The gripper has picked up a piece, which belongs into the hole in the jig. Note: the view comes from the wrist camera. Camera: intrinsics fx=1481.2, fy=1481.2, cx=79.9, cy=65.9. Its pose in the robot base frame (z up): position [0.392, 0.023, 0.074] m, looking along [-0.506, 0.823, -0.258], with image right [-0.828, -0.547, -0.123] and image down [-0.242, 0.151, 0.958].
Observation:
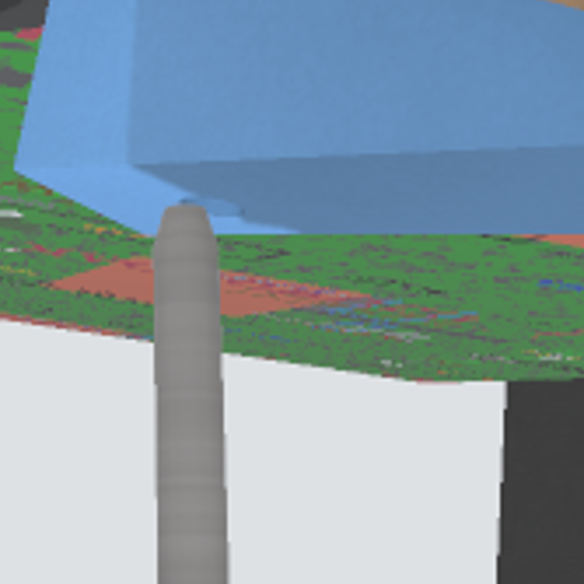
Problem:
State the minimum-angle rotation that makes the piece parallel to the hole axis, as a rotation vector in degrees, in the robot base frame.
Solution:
[-7, 8, 1]
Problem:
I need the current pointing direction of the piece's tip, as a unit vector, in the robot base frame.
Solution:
[0.04, 0.16, -0.99]
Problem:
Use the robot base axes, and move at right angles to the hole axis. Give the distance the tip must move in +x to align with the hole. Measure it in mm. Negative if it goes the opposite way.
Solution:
-11.8
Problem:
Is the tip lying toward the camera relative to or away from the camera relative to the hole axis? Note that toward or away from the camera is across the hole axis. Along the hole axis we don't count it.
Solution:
toward
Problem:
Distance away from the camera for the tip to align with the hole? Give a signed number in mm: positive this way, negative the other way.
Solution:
17.2
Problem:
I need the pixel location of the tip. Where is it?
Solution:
(184, 210)
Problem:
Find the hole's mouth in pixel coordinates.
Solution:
(212, 207)
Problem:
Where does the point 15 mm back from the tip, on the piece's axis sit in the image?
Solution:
(189, 407)
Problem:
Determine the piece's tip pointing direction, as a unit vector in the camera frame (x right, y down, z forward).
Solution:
[0.00, -0.93, 0.37]
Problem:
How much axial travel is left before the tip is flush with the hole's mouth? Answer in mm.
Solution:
5.2 mm
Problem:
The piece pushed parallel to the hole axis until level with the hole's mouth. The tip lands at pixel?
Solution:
(195, 146)
